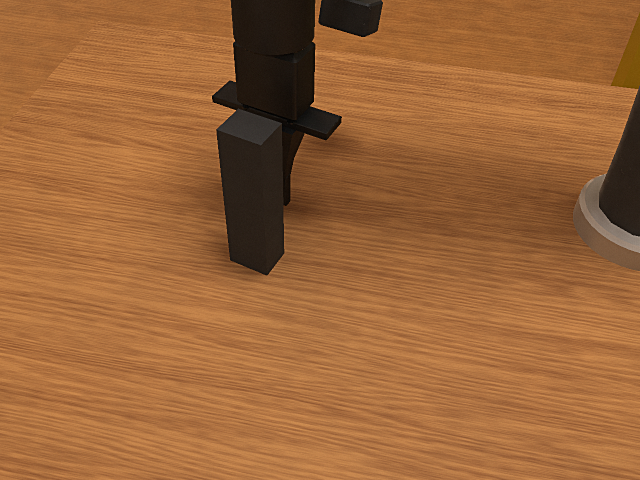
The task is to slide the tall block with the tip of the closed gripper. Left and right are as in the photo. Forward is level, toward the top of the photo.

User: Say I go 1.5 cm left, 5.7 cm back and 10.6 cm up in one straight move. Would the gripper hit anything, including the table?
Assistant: Yes.
